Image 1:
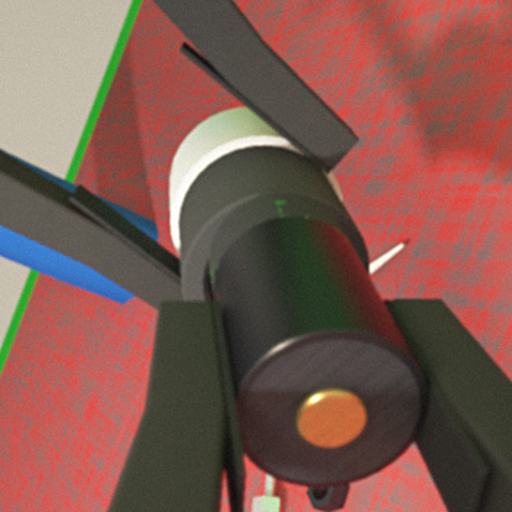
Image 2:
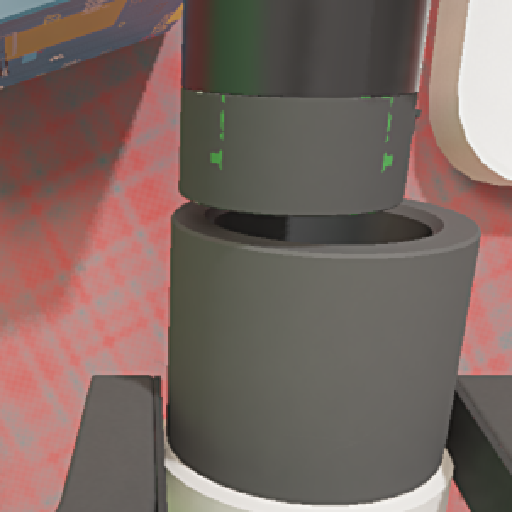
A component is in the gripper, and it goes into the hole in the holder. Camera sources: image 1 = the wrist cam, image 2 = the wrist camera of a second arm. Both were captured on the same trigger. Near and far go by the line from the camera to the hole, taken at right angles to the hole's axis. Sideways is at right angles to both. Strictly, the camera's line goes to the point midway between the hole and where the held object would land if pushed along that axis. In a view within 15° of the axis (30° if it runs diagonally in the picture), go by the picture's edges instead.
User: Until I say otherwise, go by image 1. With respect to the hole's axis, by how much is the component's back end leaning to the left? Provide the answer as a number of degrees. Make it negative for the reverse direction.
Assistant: 0
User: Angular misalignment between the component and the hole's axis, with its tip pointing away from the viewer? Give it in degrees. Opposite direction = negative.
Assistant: 0
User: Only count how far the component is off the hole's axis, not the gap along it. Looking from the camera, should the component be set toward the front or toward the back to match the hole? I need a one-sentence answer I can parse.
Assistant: It should be set toward the back.
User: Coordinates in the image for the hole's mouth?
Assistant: (275, 281)
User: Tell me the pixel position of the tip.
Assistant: (277, 256)
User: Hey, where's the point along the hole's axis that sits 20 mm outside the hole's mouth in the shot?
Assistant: (291, 332)
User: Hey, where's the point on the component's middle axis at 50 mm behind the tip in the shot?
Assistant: (330, 415)
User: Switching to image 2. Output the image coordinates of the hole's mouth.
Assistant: (321, 216)
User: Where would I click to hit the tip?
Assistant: (289, 195)
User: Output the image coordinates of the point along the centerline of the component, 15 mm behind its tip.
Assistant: (299, 57)
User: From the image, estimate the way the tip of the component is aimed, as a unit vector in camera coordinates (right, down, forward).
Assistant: [-0.01, 0.91, 0.41]
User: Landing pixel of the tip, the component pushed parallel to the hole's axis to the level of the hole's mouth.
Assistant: (286, 225)
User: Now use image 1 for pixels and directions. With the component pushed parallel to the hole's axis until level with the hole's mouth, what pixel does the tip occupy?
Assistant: (274, 249)
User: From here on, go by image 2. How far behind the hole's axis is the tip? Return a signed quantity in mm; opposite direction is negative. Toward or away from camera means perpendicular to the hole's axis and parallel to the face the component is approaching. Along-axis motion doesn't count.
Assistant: -5.8
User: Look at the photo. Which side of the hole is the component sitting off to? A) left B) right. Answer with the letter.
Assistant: A
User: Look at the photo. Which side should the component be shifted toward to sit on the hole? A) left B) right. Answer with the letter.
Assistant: B
